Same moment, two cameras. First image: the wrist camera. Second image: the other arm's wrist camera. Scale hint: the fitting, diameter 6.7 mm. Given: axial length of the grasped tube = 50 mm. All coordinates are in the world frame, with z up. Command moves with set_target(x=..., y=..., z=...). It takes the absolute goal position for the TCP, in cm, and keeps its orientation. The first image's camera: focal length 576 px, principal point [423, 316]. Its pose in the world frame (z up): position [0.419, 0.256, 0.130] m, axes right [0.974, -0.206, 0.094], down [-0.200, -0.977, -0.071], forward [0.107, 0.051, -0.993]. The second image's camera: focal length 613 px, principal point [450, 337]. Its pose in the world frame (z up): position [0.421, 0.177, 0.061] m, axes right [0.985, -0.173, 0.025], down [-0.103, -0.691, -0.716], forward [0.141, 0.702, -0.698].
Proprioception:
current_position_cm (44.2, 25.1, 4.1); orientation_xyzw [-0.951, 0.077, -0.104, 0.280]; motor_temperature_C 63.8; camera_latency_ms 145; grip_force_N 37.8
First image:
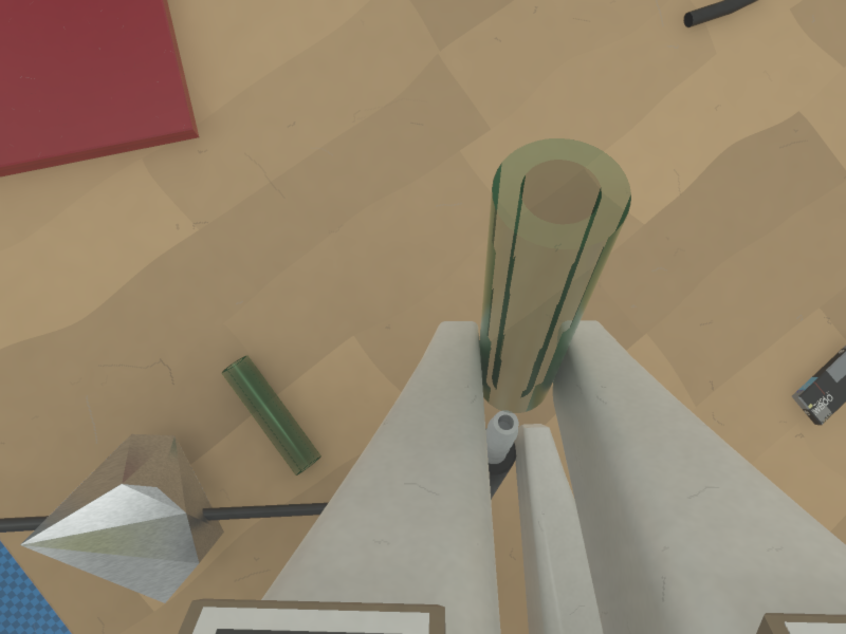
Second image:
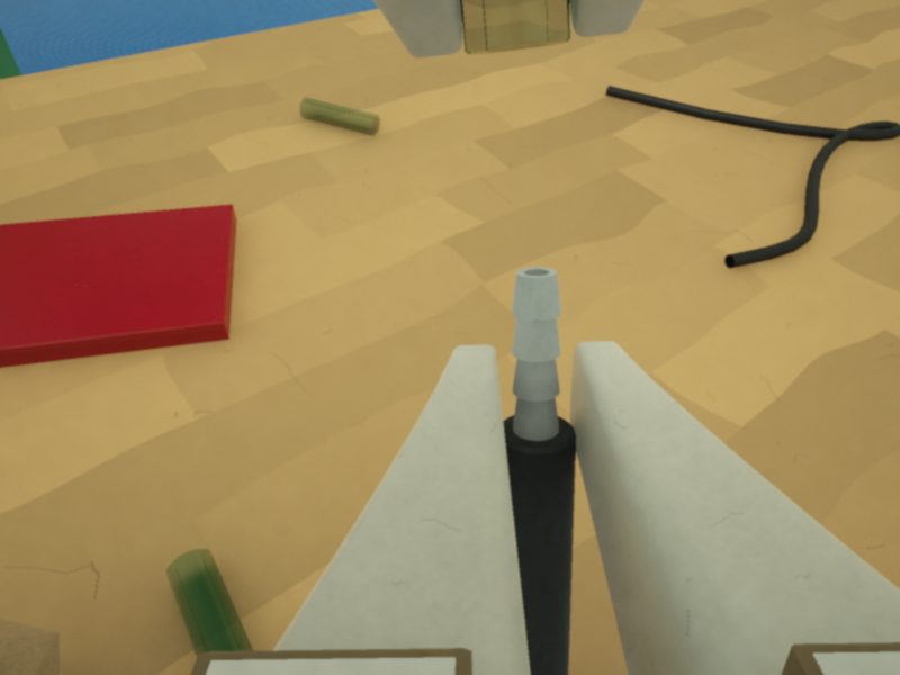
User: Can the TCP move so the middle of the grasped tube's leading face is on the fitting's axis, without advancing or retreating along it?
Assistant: set_target(x=44.4, y=25.1, z=4.1)
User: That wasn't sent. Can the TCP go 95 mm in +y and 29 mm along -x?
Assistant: set_target(x=41.3, y=34.6, z=4.1)
